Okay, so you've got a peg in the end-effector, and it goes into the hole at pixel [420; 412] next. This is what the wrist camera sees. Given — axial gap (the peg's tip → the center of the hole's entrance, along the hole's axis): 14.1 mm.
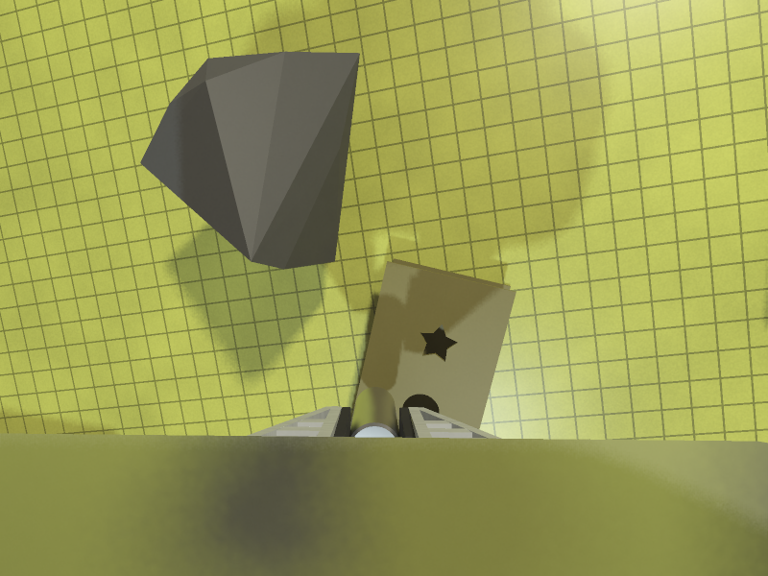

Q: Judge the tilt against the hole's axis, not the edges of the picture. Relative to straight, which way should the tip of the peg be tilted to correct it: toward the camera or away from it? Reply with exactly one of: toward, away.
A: toward
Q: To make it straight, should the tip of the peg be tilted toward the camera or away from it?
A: The tip should be tilted 9° toward the camera.
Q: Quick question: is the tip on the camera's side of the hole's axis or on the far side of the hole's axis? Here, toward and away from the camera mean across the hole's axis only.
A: Camera's side
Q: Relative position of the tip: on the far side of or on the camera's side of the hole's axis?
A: Camera's side
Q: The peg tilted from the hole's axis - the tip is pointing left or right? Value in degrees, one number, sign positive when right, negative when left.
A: -7
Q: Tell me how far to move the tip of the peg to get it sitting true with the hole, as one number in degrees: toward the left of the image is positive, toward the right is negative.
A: -7°
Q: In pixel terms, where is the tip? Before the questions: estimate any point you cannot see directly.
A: (375, 406)
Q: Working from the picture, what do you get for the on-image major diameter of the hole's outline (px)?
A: 38
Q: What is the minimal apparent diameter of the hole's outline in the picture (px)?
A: 35
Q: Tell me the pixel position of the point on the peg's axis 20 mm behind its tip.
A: (374, 423)
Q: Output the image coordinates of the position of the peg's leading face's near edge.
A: (380, 389)
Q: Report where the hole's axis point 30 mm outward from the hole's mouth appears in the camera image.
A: (412, 449)
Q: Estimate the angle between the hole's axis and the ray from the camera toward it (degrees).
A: 22
